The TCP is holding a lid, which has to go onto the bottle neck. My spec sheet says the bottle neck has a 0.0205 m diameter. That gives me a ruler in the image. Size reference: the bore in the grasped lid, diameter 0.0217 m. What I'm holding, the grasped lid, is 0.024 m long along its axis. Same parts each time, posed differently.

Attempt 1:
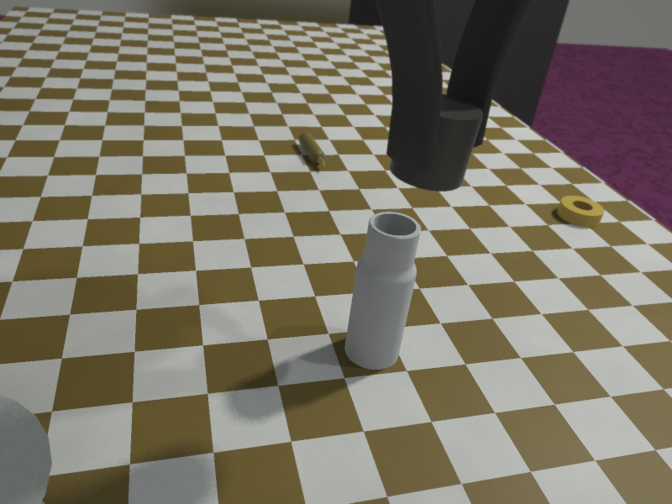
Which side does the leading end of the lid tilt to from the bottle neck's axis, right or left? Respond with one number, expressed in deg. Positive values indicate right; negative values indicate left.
-3

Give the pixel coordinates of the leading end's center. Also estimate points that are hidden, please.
(425, 174)

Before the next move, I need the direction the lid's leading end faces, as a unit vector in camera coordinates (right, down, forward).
[-0.16, 0.83, 0.53]

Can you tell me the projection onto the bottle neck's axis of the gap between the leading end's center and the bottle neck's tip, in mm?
30.4

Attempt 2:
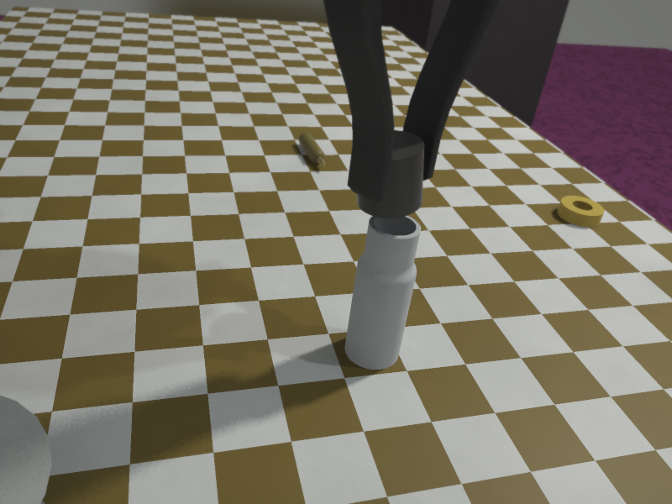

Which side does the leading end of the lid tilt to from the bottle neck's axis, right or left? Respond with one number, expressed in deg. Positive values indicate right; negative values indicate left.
8

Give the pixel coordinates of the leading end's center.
(389, 201)

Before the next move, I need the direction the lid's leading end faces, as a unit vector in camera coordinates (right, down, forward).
[0.05, 0.81, 0.58]

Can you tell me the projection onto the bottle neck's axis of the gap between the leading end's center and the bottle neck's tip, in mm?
7.8

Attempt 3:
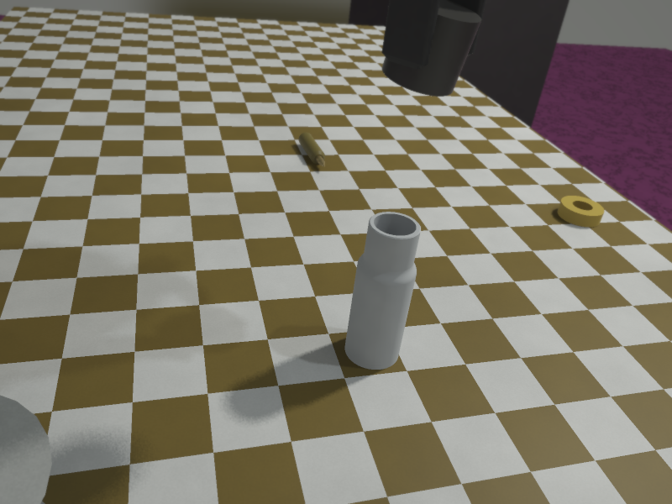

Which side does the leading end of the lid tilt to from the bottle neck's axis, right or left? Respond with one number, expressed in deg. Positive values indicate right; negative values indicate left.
-10

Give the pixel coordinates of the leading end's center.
(417, 79)

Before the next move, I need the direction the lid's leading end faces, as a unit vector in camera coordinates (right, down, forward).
[-0.26, 0.77, 0.59]

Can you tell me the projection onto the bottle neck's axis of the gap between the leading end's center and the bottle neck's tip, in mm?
56.6

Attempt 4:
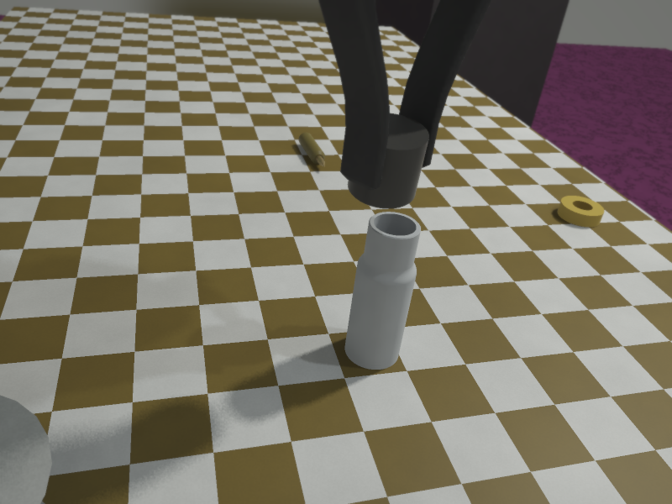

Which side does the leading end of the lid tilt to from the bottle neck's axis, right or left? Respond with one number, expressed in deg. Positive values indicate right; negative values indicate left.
-2

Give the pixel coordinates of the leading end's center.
(381, 188)

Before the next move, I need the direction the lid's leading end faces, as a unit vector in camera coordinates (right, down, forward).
[-0.11, 0.75, 0.65]

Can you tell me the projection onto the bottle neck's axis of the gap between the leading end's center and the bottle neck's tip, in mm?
16.9

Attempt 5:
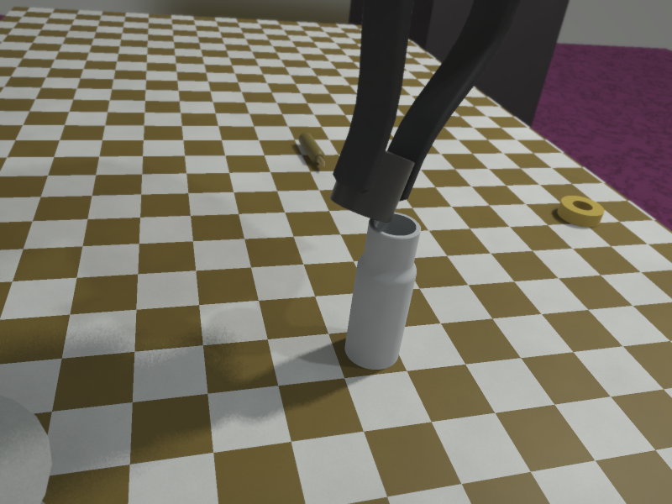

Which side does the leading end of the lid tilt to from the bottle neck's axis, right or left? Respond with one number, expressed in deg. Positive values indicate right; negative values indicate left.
-13

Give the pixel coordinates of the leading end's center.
(359, 209)

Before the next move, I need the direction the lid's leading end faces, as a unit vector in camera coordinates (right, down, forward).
[-0.36, 0.91, 0.22]

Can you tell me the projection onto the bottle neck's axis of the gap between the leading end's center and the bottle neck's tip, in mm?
5.2

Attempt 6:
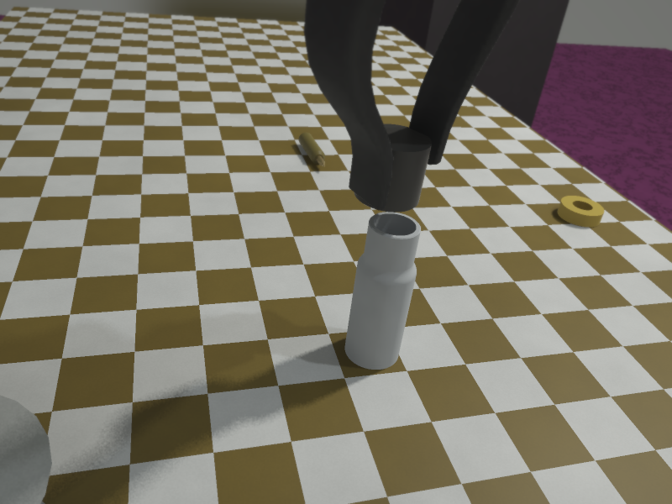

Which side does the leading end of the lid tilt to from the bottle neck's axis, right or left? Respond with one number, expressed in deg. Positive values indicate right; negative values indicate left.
-1

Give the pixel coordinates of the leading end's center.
(386, 196)

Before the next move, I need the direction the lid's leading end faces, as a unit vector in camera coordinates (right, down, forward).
[-0.12, 0.83, 0.55]

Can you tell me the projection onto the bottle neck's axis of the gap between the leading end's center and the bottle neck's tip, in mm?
10.7
